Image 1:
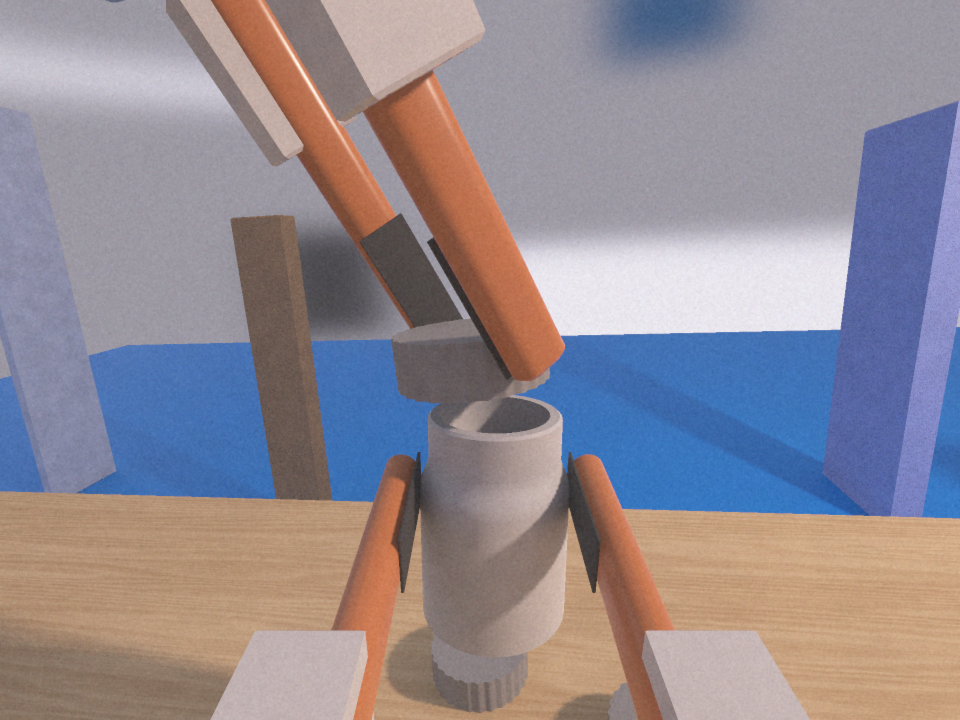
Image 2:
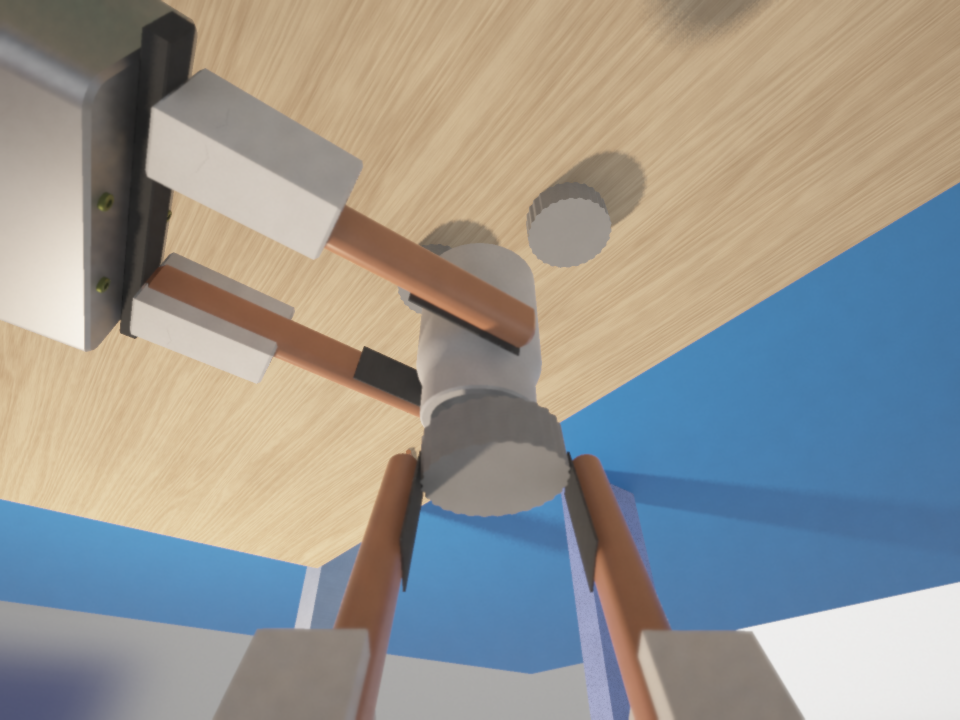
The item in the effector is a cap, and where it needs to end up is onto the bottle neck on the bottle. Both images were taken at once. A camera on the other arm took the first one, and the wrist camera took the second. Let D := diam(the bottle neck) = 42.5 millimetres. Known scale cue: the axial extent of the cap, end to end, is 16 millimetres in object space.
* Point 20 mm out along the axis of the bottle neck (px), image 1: [495, 351]
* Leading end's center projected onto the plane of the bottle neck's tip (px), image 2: [491, 413]
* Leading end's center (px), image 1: [474, 380]
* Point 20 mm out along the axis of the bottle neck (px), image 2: [478, 472]
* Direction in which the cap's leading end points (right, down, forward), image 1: [0.10, 0.97, 0.22]
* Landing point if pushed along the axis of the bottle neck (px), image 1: [474, 411]
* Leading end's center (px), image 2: [491, 439]
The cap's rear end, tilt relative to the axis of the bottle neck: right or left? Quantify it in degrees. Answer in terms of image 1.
Left, 6 degrees
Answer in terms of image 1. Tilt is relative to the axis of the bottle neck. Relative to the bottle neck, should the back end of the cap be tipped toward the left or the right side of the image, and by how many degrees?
Toward the right side, 6 degrees
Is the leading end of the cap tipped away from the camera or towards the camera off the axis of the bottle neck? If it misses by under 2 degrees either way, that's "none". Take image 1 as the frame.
none
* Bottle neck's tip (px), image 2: [478, 420]
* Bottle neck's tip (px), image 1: [494, 412]
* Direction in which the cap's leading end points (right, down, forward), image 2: [-0.06, -0.74, 0.67]
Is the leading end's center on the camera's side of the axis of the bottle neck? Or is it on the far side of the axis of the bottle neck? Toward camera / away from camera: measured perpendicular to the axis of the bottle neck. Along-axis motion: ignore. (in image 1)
Far side
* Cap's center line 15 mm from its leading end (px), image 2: [495, 479]
